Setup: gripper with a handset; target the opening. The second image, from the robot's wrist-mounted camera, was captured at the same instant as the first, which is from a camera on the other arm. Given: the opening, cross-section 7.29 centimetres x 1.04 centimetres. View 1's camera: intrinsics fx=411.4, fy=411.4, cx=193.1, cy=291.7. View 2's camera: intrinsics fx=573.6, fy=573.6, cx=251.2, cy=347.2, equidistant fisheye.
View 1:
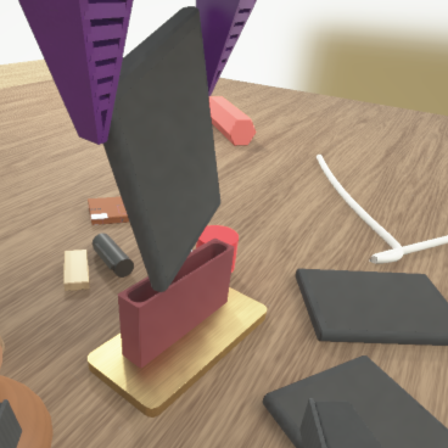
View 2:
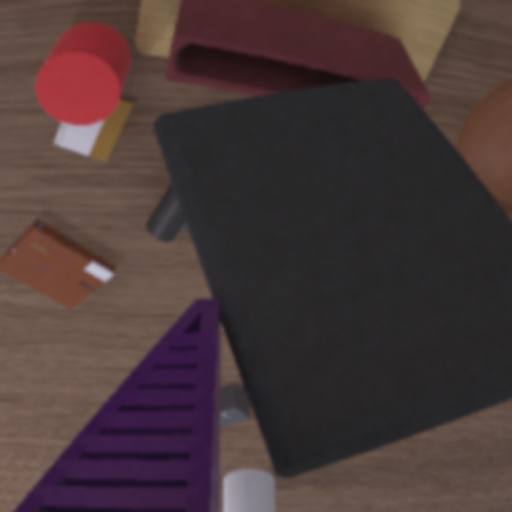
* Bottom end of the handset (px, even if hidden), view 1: (189, 242)
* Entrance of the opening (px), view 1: (181, 268)
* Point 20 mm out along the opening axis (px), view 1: (183, 235)
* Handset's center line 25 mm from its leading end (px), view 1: (181, 204)
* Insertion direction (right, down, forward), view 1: [-0.05, 0.80, 0.60]
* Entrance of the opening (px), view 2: (301, 82)
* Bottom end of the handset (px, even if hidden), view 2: (282, 102)
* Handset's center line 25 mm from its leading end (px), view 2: (318, 158)
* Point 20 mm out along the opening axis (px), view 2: (308, 118)
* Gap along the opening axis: 12.7 mm
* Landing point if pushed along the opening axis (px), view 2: (279, 80)
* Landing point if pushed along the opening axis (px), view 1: (188, 262)
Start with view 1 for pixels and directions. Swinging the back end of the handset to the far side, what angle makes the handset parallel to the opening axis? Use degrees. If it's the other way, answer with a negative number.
13.7
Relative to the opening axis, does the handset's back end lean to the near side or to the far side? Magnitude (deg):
13.7 degrees to the near side
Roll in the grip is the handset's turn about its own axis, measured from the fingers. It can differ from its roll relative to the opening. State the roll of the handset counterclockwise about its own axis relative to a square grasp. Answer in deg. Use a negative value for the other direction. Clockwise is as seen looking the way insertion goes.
-0.6
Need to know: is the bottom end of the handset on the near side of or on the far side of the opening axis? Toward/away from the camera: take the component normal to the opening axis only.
Far side
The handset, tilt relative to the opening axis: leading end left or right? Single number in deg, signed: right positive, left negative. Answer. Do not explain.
11.0
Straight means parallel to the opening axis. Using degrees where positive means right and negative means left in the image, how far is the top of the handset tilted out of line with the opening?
-11.0°
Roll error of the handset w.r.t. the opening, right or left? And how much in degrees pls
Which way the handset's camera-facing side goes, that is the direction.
13.8 degrees right
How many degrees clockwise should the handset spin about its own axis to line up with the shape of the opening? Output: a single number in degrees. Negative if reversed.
13.8
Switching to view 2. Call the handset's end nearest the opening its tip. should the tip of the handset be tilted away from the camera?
yes
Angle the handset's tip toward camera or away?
away
